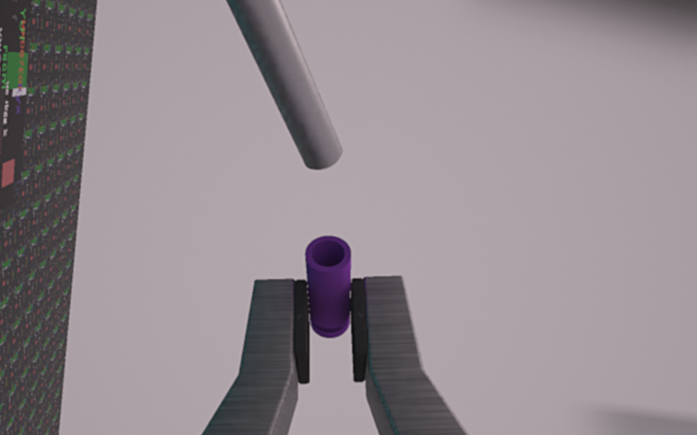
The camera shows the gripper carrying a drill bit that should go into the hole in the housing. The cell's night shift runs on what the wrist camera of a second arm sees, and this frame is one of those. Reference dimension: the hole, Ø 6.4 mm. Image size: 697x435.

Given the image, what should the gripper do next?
Tilt the drill bit's back end 19.0° to the right and 8.5° toward the viewer, pivoting on its leading end. Shift the drill bit 3.5 mm away from the viewer. Then push it straight in.

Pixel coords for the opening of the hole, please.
x=328, y=253

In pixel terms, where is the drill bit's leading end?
x=324, y=159

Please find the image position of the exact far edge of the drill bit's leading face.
x=325, y=149

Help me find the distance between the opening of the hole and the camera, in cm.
11.6 cm

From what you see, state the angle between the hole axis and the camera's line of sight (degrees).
37.8°

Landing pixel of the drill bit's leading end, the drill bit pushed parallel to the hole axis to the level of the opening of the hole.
x=328, y=268

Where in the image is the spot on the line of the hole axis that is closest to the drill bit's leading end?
x=325, y=143
